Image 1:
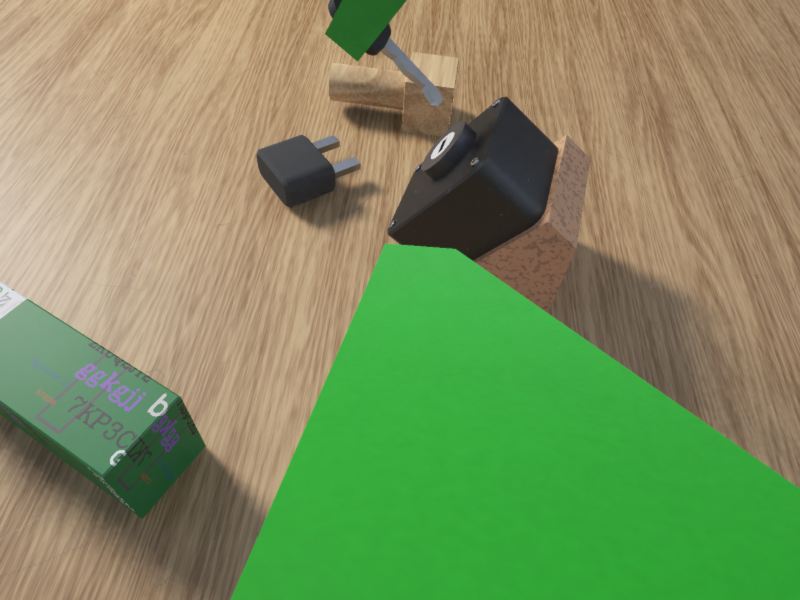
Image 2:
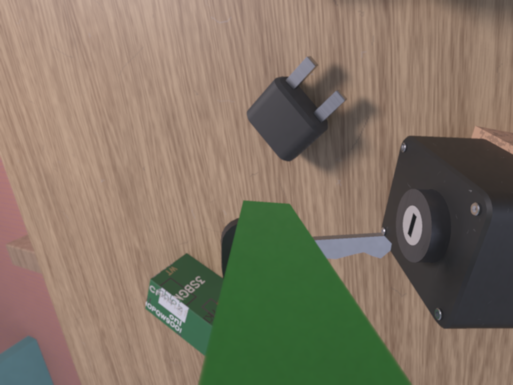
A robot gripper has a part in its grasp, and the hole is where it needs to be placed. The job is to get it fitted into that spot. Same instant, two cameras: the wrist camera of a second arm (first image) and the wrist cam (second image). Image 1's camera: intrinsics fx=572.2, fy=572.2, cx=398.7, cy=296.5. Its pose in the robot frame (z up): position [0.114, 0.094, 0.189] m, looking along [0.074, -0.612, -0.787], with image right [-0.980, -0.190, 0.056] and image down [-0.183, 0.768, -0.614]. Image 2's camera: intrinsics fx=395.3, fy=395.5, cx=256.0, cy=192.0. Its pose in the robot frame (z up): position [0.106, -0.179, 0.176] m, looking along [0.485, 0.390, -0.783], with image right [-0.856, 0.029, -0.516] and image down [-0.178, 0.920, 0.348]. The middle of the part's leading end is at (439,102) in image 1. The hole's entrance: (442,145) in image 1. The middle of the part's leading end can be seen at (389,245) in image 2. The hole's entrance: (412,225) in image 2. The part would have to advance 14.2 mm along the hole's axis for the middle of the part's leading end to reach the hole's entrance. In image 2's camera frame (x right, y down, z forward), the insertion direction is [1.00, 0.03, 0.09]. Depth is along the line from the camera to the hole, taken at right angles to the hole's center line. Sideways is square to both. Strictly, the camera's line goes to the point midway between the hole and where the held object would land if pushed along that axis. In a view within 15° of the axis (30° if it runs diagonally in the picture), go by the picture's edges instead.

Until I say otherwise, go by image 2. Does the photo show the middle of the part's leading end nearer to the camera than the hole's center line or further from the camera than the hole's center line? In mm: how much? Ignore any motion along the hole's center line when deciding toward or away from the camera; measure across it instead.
nearer, 12.1 mm

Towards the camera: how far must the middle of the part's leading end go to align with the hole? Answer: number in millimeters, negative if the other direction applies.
-12.1

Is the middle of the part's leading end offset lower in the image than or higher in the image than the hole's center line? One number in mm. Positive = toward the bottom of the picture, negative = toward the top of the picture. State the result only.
7.0

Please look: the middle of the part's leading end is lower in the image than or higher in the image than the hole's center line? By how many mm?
lower, 7.0 mm

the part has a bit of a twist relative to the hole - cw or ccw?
ccw

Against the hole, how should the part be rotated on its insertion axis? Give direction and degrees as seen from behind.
Clockwise 4.2°
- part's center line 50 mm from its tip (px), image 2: (240,254)
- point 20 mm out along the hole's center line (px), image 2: (359,224)
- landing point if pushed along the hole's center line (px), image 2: (430,245)
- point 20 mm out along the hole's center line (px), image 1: (407,114)
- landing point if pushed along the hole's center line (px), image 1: (464,126)

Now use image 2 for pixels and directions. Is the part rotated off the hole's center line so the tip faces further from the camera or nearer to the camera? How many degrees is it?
further, 3.1°
